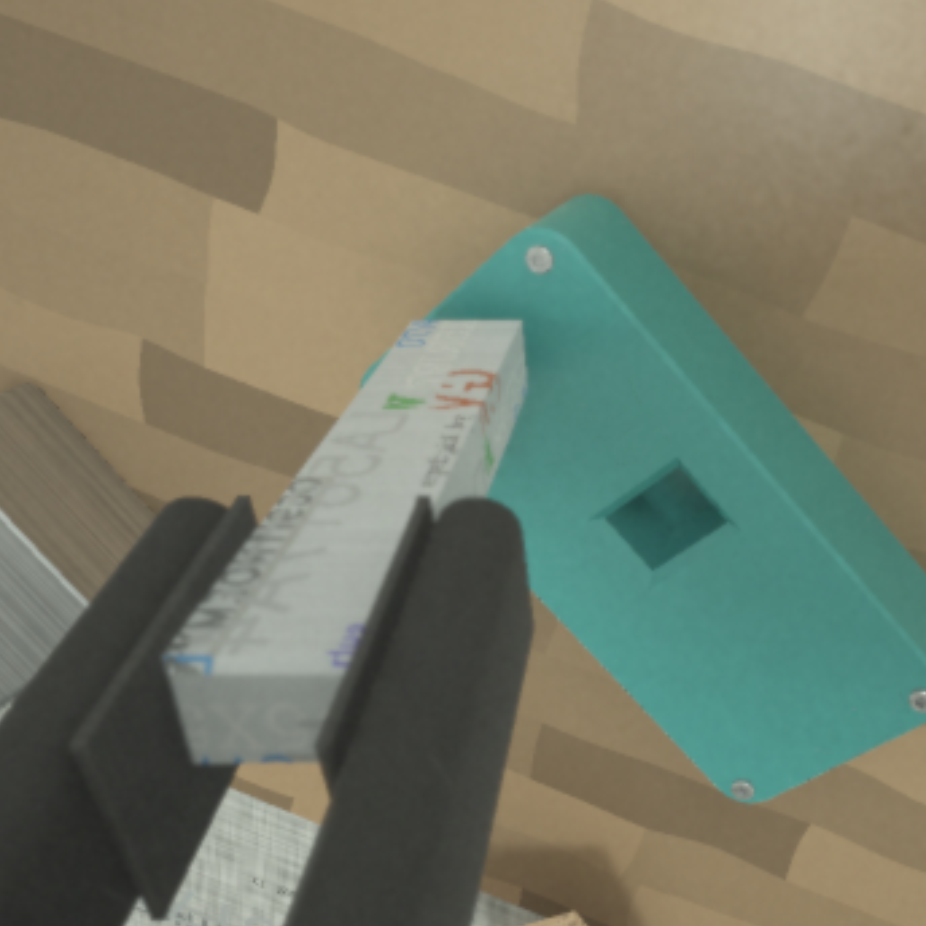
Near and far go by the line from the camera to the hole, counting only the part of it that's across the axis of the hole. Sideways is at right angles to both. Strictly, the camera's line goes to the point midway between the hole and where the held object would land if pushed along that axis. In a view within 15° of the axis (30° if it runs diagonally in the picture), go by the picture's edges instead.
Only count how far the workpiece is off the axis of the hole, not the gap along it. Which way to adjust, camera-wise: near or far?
Far.
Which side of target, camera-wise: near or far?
Near.
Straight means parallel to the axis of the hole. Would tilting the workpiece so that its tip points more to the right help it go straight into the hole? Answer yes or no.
yes
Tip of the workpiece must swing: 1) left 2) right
2
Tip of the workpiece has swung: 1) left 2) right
1
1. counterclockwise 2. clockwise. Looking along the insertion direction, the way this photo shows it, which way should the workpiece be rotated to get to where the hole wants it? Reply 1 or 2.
1
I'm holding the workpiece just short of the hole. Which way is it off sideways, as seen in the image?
Left.
